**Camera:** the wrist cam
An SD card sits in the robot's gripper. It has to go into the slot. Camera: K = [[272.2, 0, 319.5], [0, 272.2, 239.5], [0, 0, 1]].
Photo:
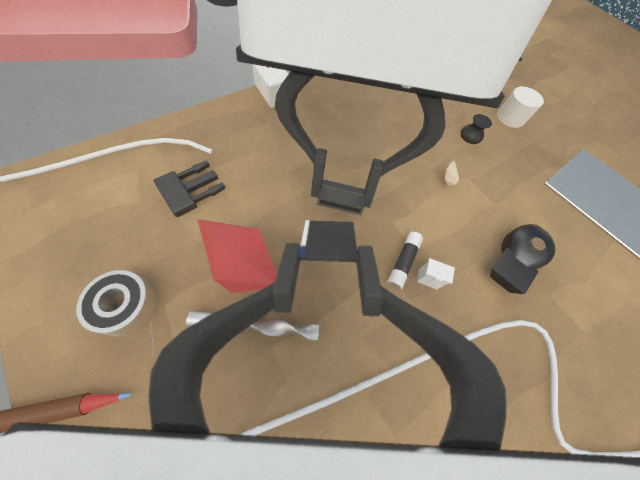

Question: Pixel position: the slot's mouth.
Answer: (340, 206)
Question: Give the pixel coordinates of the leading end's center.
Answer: (329, 222)
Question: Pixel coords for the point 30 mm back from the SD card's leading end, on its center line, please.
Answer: (328, 256)
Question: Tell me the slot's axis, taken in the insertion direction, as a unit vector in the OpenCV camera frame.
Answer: [0.14, -0.63, 0.76]
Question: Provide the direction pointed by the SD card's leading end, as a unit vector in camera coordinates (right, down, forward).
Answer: [0.05, -0.52, 0.85]
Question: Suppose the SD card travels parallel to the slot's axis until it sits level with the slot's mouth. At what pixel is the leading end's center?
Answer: (334, 195)
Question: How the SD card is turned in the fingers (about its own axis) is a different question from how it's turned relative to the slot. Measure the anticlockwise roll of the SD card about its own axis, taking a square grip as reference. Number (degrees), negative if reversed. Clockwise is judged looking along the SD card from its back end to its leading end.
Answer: 0.0
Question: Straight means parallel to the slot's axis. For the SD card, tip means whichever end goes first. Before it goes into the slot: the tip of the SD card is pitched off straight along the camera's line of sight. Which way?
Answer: Away from the lens
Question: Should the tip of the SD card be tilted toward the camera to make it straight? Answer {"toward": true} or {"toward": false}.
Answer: {"toward": true}
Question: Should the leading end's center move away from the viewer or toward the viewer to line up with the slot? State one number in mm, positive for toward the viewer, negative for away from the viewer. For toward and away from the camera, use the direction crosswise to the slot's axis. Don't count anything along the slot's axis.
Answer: -6.7
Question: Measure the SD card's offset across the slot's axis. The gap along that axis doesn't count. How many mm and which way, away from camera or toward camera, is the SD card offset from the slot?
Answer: 6.7 mm toward the camera.
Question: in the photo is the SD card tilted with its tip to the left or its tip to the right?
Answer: left
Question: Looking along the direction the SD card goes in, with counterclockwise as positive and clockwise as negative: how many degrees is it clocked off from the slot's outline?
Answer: 10.8°
